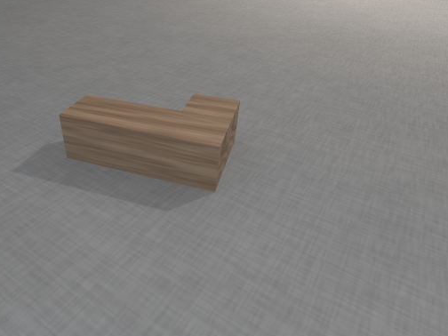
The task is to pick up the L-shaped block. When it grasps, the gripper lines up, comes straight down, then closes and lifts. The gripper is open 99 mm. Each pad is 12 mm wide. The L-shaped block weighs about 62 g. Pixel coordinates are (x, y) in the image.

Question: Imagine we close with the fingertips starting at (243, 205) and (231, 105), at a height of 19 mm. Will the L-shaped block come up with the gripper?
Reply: No
